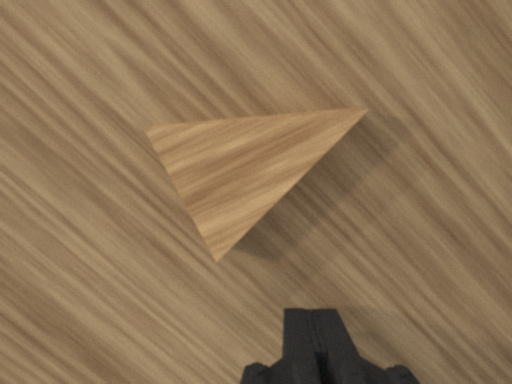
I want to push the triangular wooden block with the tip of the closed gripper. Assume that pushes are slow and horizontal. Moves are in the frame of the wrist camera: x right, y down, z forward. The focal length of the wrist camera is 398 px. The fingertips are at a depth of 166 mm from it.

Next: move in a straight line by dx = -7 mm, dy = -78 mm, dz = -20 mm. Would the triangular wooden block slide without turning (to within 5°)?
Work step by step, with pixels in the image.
The push goes from [309, 331] to [296, 137].
In the image, it goes mostly up.
The center of mass is at [242, 165].
The push's line passes right of the center of mass.
Pushing up, right of the center of mass, turns it counterclockwise.
Answer: No.
